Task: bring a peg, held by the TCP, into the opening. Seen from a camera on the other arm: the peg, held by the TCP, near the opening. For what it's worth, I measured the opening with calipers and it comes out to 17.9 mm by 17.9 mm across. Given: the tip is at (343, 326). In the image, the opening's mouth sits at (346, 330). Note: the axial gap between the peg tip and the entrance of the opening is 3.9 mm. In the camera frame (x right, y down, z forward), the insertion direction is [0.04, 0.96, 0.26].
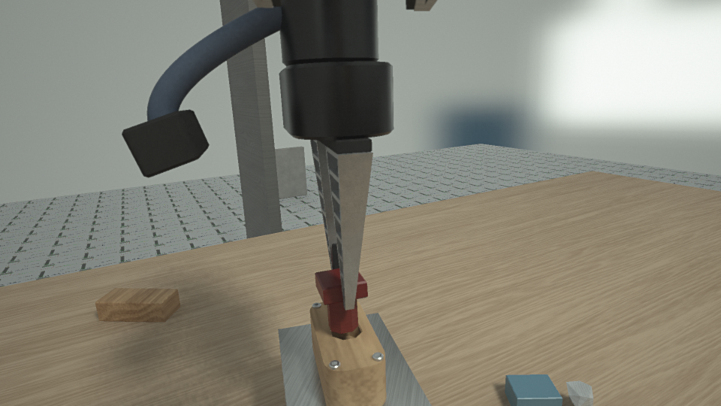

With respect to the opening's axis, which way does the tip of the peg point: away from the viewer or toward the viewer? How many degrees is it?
toward, 2°
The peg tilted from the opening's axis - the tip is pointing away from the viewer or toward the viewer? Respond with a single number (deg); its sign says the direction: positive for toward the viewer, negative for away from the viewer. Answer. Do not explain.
+2
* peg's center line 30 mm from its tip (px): (340, 282)
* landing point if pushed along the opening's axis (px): (343, 331)
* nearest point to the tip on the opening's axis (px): (346, 325)
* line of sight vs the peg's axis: 60°
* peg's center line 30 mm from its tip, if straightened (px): (341, 282)
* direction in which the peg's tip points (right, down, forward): [0.06, 0.97, 0.24]
